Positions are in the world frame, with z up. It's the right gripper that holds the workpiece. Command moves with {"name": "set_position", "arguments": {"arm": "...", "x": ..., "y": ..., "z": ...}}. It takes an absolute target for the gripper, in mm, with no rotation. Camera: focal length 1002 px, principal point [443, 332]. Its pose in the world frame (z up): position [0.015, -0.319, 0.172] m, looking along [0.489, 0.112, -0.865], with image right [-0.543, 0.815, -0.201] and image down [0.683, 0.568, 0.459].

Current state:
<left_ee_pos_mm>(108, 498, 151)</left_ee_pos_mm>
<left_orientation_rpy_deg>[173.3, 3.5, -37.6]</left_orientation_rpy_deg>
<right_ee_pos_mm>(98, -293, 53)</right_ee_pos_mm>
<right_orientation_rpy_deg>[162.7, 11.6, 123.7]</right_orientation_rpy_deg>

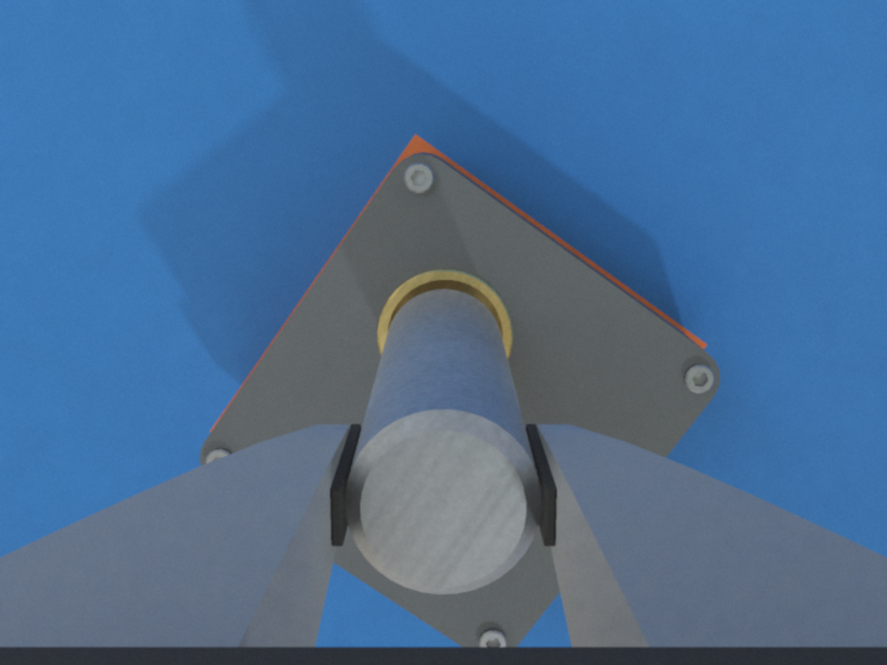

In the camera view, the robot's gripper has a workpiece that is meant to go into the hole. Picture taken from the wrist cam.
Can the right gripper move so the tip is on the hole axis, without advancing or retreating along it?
{"name": "set_position", "arguments": {"arm": "right", "x": 98, "y": -293, "z": 53}}
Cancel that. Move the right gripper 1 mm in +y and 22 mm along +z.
{"name": "set_position", "arguments": {"arm": "right", "x": 98, "y": -292, "z": 75}}
